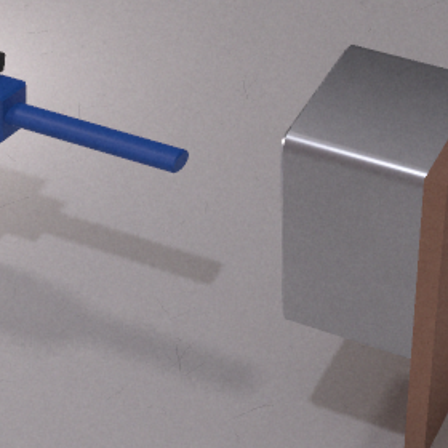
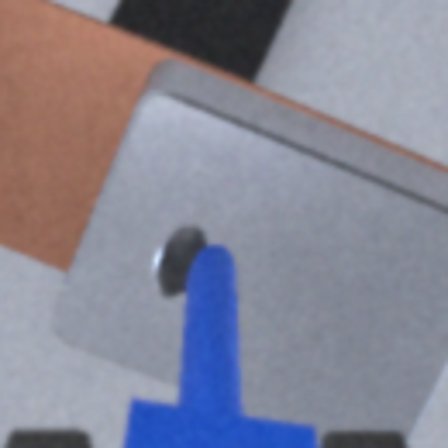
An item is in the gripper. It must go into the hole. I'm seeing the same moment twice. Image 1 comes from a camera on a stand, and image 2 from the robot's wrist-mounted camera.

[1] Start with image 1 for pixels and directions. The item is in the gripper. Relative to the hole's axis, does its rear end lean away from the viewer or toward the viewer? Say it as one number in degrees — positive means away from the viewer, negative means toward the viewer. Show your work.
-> Tip at (181, 161)
50 mm back along its center line: (54, 124)
If it were straight, that would be at (54, 124)
The difference has a component of 0.0 px toward the viewer
At about 1.31 px/mm, that's 0.0 / 1.31 = 0.0 mm
Its rear end leans asin(0.0 / 50) = 0° that way
=> 0

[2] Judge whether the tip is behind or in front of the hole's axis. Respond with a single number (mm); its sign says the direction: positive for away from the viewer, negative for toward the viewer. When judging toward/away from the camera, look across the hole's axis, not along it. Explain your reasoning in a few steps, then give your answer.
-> Image 1: tip at (181, 161), hole at (311, 232)
Image 2: tip at (211, 283), hole at (182, 263)
Let g be the gap along the axis, d the offset away from image 1's camera, and s the offset downward in image 1
s ≈ -10.3 mm
In image 1 it looks 49.3 mm out along the axis: 0.96 g - 0.29 d = 49.3
In image 2 it looks 2.5 mm out along the axis: 0.29 g - 0.85 d + 0.44 s = 2.5
Solving: g = 54.5 mm, d = 10.3 mm
=> 10.3

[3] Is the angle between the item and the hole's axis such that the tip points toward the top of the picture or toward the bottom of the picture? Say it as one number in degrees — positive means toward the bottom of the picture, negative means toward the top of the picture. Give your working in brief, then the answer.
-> Tip at (181, 161)
50 mm back along its center line: (54, 124)
If it were straight, that would be at (54, 124)
The difference has a component of 0.0 px toward the bottom of the picture
At about 2.87 px/mm, that's 0.0 / 2.87 = 0.0 mm
Its rear end leans asin(0.0 / 50) = 0° that way
=> 0

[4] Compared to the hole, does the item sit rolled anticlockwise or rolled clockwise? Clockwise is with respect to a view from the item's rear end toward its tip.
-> anticlockwise

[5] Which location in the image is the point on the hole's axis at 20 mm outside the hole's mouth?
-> (255, 216)

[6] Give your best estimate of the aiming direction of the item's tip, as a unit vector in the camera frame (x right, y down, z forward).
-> [0.90, 0.29, -0.33]

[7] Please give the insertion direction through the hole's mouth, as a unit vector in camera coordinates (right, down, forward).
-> [0.90, 0.29, -0.33]

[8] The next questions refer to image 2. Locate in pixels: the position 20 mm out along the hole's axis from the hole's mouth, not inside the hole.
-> (179, 295)

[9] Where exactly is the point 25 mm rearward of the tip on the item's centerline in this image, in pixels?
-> (210, 342)

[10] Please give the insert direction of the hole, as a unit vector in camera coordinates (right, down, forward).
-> [-0.06, -0.28, 0.96]

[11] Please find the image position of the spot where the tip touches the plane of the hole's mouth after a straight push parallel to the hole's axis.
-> (212, 195)

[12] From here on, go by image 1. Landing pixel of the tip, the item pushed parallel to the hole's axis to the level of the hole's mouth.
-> (329, 205)
